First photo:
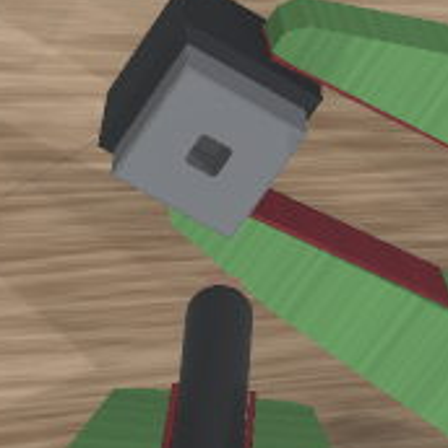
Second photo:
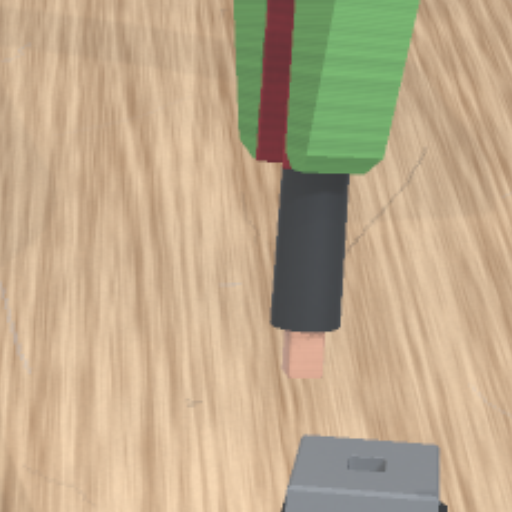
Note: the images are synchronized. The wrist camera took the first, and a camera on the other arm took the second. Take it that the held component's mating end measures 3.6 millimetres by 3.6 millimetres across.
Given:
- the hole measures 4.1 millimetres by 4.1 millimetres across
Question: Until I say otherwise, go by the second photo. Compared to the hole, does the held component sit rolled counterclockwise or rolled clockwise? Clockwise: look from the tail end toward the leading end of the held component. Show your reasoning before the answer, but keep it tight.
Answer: Across its leading end, its midline runs from [284, 374] to [318, 373]
Matched to the hole, that would run from [284, 372] to [319, 375]
So it's rolled about 18° counterclockwise
=> counterclockwise

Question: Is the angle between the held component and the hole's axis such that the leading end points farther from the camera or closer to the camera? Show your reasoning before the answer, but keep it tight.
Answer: Leading end at [301, 373]
10 mm back along its center line: [308, 278]
If it were straight, that would be at [307, 279]
The difference has a component of 1.0 px farther from the camera
At about 2.36 px/mm, that's 1.0 / 2.36 = 0.4 mm
Its tail end leans asin(0.4 / 10) = 2° that way, so its leading end points closer to the camera
=> closer

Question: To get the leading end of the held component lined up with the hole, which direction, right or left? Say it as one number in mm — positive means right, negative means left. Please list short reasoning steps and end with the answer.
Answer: Leading end at [301, 373], hole at [367, 463]
Gap along the axis ≈ 11.6 mm
Pushed straight in, it lands at [295, 480]
Its miss has a component of 70.7 px left
Scale that way ≈ 9.38 px/mm
Offset = 70.7 / 9.38 = 7.5 mm
=> 7.5

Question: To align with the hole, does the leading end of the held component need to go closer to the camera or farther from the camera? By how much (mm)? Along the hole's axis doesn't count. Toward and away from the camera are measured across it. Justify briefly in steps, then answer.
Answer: The second photo: leading end at [301, 373], hole at [367, 463]
The first photo: leading end at [221, 288], hole at [208, 156]
Let g be the gap along the axis, d the offset away from the second photo's camera, and s the offset to the right in the second photo
s ≈ -7.5 mm
In the second photo it looks 8.6 mm out along the axis: 0.93 g + 0.36 d + 0.01 s = 8.6
In the first photo it looks 1.9 mm across the axis (right is positive): -0.89 d + 0.46 s = 1.9
Solving: g = 11.7 mm, d = -6.0 mm
=> farther, 6.0 mm
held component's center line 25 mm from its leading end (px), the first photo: [209, 436]
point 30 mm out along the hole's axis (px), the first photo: [202, 311]
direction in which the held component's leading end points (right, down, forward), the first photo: [0.01, -0.29, 0.96]
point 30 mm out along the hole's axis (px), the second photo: [386, 193]
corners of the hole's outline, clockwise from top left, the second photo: [349, 455], [386, 458], [385, 472], [346, 469]
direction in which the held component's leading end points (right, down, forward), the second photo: [-0.07, 0.99, 0.10]
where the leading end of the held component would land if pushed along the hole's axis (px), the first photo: [222, 231]

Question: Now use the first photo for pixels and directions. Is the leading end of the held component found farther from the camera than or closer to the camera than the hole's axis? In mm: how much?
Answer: farther, 9.5 mm

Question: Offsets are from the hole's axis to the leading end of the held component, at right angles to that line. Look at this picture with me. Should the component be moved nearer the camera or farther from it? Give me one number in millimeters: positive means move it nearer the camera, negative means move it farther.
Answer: +9.5 mm

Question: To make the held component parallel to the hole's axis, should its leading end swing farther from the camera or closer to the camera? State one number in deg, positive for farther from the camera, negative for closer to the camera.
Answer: -1

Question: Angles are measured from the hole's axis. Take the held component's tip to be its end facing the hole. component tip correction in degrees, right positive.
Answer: -2
